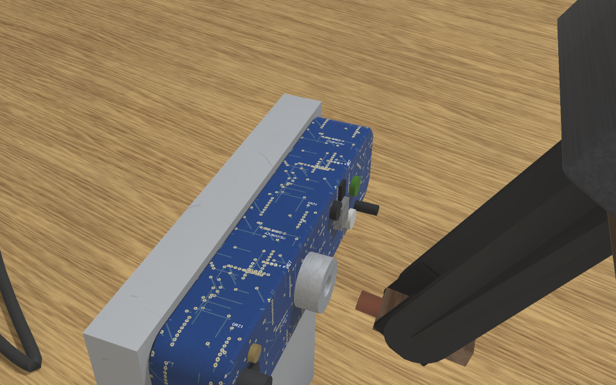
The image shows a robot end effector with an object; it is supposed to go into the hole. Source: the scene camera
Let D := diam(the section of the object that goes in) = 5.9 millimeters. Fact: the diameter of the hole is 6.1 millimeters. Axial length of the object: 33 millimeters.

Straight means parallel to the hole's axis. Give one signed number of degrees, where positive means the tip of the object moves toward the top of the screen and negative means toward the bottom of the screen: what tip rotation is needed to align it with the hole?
-6
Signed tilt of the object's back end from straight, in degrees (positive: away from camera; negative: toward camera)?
+12°
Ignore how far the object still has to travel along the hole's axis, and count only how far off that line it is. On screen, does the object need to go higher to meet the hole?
Yes
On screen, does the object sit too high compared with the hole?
No
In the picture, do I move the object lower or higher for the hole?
Move it higher in the picture.
